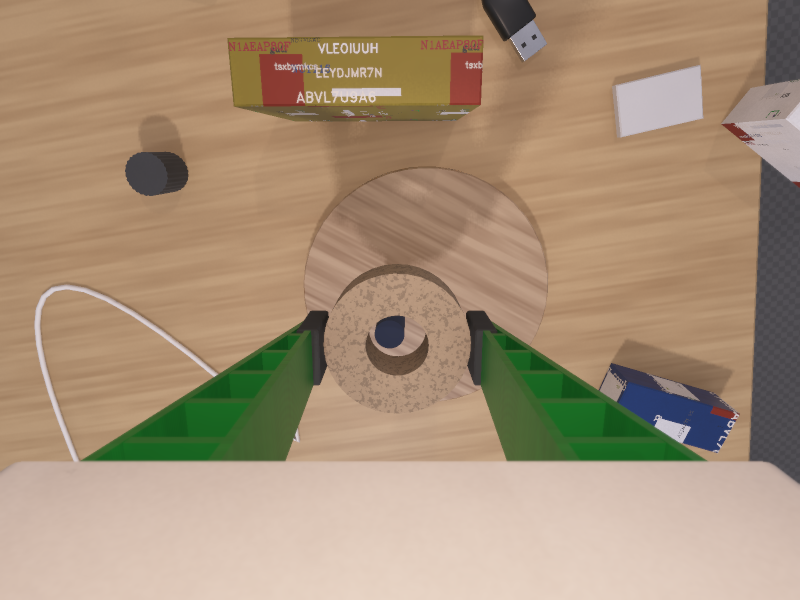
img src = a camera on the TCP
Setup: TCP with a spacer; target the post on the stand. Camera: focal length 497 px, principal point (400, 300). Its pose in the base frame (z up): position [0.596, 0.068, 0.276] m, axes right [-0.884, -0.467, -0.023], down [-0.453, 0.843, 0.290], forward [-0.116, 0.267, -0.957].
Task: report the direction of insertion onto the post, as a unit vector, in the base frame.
[0.00, 0.00, -1.00]
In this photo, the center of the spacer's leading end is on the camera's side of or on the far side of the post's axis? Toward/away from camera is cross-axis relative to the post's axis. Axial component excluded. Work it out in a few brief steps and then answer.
Leading end at (397, 329), post at (389, 334)
Gap along the axis ≈ 1.6 mm
Pushed straight on, it lands at (397, 327)
Its miss has a component of 7.4 px towards the camera
Scale that way ≈ 2.37 px/mm
Offset = 7.4 / 2.37 = 3.1 mm
=> Camera's side
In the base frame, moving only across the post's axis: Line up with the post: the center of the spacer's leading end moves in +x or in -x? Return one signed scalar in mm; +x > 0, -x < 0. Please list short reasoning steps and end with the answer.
Move right ≈ -2.9 mm, along [-0.93, -0.38, 0.00]
Move away from the camera ≈ 3.1 mm, along [-0.38, 0.93, 0.00]
x: -2.9 × -0.93 + 3.1 × -0.38 = 1.5 mm
=> 1.5
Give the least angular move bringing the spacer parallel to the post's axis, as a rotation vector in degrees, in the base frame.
[-3, 0, 0]
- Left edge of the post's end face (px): (374, 333)
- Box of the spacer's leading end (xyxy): [331, 264, 463, 390]
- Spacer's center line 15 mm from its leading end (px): (397, 341)
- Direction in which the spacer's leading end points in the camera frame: [0.00, -0.24, 0.97]
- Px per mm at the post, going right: 2.5
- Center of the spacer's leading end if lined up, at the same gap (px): (389, 336)
